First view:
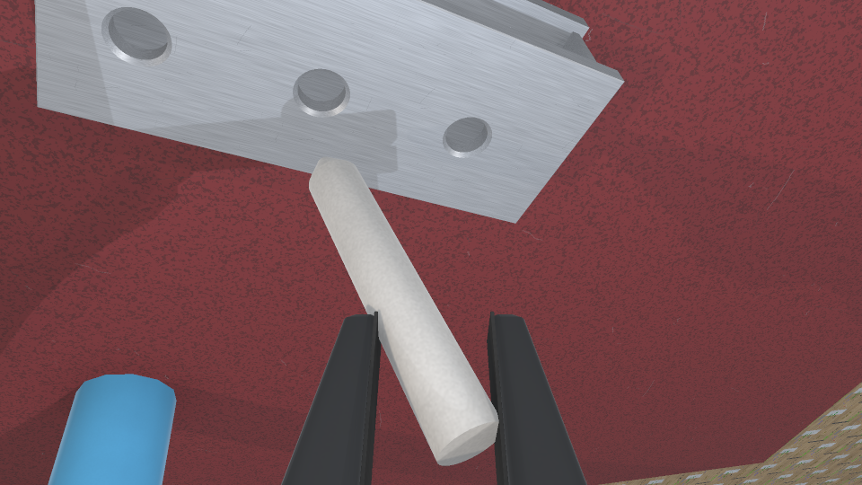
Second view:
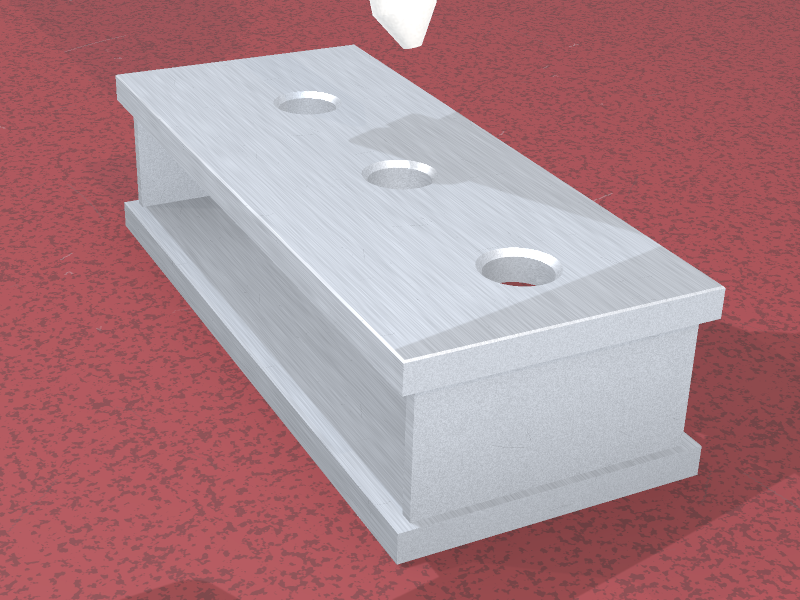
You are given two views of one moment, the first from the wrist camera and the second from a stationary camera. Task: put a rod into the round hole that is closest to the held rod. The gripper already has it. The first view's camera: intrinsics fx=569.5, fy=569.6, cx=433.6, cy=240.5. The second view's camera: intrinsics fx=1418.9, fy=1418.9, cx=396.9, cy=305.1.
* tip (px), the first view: [324, 162]
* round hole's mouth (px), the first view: [321, 94]
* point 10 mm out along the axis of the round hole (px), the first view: [322, 113]
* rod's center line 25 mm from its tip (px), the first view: [355, 222]
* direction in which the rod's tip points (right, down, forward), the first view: [-0.42, -0.67, 0.61]
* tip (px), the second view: [412, 46]
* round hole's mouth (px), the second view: [400, 174]
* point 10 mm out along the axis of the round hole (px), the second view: [401, 131]
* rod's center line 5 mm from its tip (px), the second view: [407, 23]
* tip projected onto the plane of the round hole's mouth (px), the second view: [408, 169]
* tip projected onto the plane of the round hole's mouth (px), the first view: [323, 103]
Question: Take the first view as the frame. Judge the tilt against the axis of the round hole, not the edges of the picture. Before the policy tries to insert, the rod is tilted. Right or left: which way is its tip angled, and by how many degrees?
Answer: Left, 17 degrees
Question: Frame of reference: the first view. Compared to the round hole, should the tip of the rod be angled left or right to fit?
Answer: Right.
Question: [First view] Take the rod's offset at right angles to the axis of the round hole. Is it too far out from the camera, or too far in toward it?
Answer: Too far out from the camera, 3.2 mm.
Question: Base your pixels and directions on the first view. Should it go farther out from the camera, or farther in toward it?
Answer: Farther in toward the camera, 3.2 mm.
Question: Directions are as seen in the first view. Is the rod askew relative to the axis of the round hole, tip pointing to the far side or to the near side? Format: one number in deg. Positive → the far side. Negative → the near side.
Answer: 2
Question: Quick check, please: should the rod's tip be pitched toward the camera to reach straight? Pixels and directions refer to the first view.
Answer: Yes
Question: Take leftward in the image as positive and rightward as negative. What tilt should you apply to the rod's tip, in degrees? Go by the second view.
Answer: 14°
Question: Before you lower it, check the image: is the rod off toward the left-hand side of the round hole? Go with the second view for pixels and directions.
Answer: No
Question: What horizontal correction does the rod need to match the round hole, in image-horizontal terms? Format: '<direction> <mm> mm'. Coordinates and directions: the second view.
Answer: left 1.9 mm
